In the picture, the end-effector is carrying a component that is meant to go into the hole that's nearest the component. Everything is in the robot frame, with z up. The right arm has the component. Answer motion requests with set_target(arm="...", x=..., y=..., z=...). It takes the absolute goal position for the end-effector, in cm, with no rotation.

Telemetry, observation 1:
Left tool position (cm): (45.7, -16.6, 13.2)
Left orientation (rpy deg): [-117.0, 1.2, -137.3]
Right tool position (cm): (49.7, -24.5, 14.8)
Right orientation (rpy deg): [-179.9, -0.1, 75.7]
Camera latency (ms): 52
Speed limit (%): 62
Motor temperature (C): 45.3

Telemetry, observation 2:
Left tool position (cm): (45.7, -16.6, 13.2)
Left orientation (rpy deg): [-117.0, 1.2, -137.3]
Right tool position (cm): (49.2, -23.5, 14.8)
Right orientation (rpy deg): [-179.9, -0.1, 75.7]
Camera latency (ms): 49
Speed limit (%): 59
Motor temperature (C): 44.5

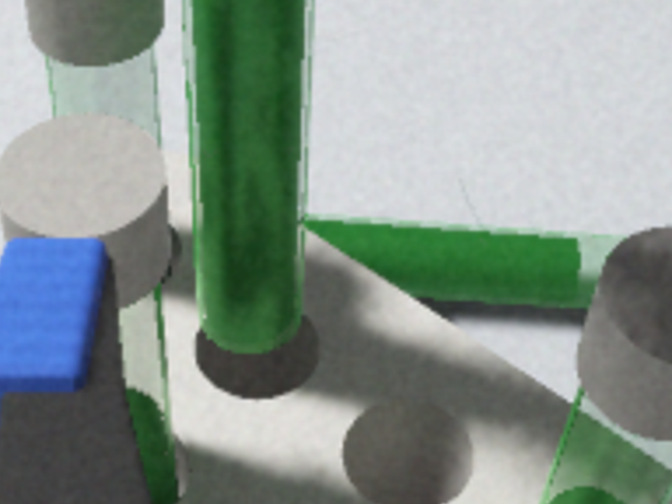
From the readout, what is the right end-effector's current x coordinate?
49.2
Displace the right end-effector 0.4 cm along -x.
set_target(arm="right", x=48.8, y=-23.5, z=14.8)
